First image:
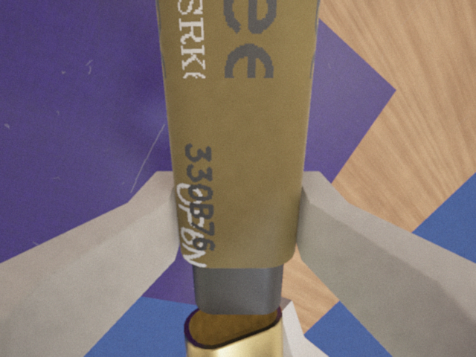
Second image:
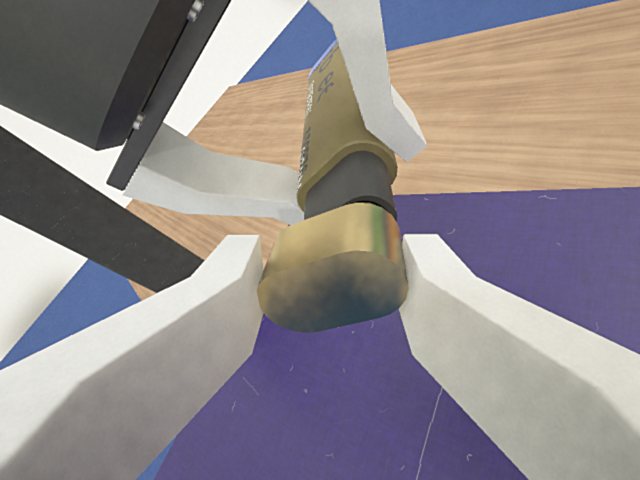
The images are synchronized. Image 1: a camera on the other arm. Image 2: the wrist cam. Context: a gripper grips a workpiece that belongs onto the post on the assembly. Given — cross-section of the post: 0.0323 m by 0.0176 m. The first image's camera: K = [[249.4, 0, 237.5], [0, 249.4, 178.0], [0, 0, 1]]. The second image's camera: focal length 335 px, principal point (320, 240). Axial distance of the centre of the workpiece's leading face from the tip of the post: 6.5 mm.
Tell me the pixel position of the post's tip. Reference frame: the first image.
(237, 294)
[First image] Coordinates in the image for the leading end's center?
(234, 316)
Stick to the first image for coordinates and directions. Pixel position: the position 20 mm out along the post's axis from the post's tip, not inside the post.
(237, 331)
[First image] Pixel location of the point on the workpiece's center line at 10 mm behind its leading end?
(235, 339)
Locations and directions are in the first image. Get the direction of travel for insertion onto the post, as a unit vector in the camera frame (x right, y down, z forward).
[0.00, -0.93, -0.36]
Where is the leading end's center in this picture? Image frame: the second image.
(334, 245)
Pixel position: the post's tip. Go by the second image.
(347, 233)
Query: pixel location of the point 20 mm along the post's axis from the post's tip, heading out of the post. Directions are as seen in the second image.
(350, 287)
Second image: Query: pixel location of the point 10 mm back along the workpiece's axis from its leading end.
(331, 269)
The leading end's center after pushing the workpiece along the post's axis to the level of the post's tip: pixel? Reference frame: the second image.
(334, 229)
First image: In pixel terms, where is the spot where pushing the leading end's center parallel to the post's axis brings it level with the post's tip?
(234, 303)
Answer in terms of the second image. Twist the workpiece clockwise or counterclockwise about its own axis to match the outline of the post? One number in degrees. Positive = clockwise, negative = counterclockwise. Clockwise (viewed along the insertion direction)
-22
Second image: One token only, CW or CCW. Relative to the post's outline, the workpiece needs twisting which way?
CCW
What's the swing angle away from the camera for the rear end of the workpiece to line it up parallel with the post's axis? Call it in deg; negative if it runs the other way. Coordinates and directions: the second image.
9
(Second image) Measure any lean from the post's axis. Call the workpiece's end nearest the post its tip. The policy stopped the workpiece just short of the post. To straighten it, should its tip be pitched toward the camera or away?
Its tip should be pitched toward the camera.
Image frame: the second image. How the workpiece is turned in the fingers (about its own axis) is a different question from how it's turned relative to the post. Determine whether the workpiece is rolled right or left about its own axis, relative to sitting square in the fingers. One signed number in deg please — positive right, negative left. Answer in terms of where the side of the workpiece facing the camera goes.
-25
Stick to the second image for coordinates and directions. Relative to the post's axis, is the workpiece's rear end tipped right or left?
Left
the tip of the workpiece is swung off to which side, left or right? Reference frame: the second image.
right
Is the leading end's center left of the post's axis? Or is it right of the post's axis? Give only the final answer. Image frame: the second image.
Left
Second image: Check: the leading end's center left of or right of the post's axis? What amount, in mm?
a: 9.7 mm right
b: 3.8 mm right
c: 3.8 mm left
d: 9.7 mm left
c
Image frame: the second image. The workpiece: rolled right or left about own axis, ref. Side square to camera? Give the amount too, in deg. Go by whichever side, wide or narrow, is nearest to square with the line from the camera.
31 deg left
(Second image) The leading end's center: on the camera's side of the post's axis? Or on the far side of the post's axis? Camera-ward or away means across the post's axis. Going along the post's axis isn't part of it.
Camera's side
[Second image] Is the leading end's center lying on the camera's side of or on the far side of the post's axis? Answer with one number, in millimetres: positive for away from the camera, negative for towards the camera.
-1.8
